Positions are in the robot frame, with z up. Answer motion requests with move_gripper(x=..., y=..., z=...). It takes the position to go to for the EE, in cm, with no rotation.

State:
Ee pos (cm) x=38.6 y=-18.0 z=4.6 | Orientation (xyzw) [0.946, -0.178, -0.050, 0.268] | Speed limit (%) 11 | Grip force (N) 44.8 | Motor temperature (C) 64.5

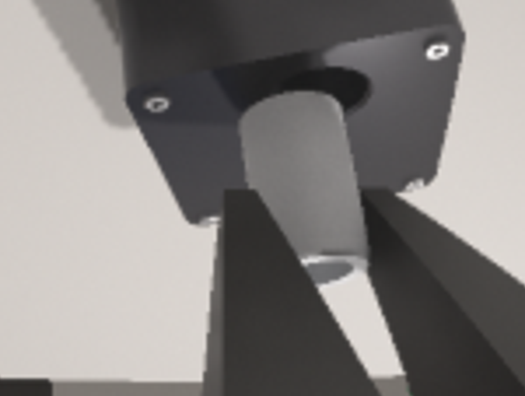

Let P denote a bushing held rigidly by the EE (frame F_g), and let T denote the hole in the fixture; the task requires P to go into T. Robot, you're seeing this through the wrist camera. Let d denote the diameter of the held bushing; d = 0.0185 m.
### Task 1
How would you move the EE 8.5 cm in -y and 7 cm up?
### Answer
move_gripper(x=38.6, y=-26.5, z=11.6)
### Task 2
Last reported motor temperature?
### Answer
64.5 C
